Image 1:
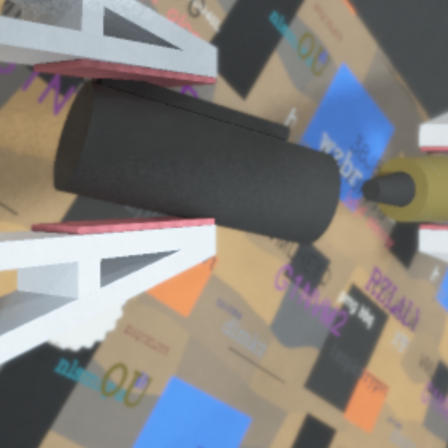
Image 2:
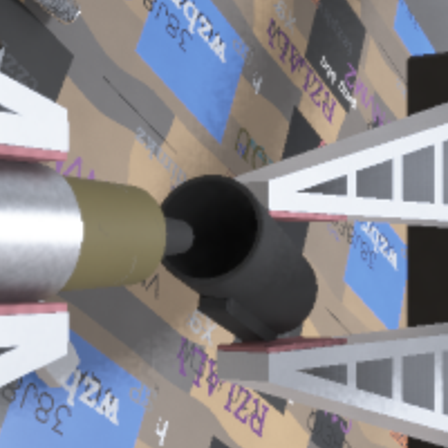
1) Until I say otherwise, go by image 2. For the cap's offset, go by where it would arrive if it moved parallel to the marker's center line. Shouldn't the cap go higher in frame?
No

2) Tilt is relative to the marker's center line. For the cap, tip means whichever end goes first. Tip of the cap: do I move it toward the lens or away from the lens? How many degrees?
Away from the lens, 22°

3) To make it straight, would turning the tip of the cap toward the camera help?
No

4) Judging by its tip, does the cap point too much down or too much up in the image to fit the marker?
up

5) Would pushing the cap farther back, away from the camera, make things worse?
Yes

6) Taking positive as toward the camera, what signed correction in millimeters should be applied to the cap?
+4 mm
